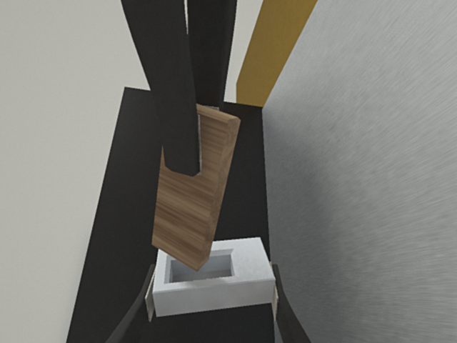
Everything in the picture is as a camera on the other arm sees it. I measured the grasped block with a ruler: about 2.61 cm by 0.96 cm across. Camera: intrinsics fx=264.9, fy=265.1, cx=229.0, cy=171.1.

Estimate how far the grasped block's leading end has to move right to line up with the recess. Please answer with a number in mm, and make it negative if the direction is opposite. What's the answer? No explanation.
9.9
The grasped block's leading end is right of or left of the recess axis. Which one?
left
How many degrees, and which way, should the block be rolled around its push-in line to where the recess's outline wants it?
37° counterclockwise.
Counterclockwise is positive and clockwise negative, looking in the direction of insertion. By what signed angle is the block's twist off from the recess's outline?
-37°
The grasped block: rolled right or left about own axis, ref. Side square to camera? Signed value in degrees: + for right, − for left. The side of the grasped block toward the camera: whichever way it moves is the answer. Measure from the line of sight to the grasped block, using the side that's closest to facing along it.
-31
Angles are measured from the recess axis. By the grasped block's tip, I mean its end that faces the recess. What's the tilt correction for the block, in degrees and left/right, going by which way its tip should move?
12° right
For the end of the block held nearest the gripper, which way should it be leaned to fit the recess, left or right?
left
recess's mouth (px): [201, 264]
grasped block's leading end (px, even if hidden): [179, 253]
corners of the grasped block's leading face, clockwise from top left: [154, 245], [165, 237], [205, 261], [196, 271]
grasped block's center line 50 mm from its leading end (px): [196, 156]
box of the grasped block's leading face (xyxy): [154, 237, 205, 271]
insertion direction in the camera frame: [-0.01, 0.90, 0.44]
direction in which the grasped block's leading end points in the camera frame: [-0.20, 0.89, 0.41]
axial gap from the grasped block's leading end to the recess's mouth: 8.9 mm
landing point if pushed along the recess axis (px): [181, 267]
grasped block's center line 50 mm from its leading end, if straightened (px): [169, 154]
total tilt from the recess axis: 12°
